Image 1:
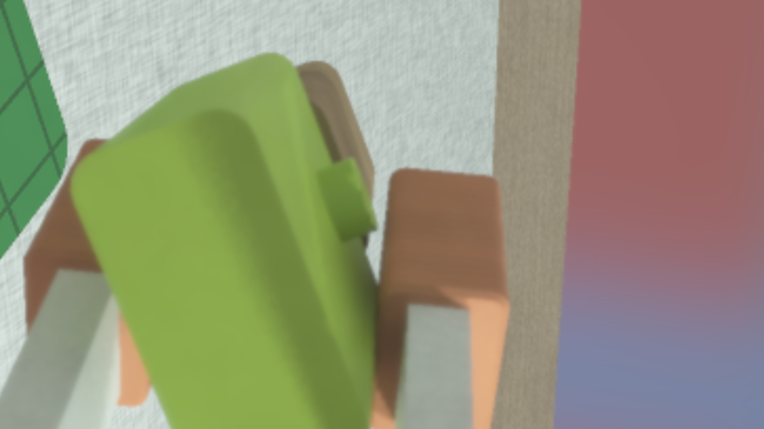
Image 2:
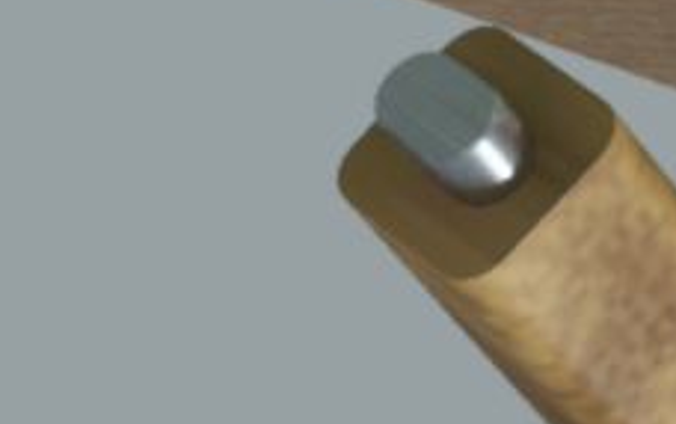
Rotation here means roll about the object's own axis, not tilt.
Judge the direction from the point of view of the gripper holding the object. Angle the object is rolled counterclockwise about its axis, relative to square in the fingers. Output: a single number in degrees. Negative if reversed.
25.9
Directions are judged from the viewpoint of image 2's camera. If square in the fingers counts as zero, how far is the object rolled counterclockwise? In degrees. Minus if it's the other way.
-25.9
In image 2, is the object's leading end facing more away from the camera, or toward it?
Toward
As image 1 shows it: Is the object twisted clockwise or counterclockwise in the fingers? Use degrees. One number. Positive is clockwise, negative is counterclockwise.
-25.9
